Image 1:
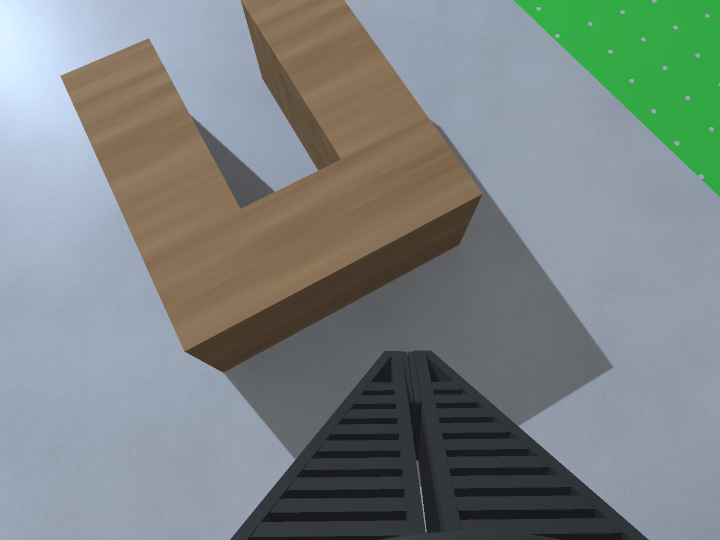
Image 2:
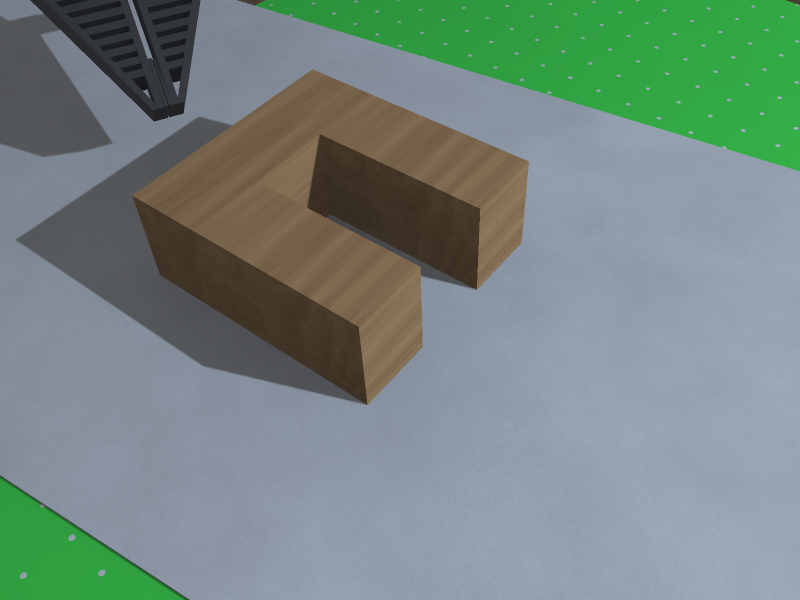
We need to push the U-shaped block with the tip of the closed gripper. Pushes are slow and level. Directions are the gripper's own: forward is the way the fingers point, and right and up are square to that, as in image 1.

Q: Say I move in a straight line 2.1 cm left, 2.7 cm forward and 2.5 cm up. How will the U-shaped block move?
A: It slides along with almost no turn.

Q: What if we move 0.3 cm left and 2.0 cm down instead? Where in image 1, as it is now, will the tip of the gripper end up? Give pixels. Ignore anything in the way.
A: (392, 441)

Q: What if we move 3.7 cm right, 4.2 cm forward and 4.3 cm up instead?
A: (537, 147)
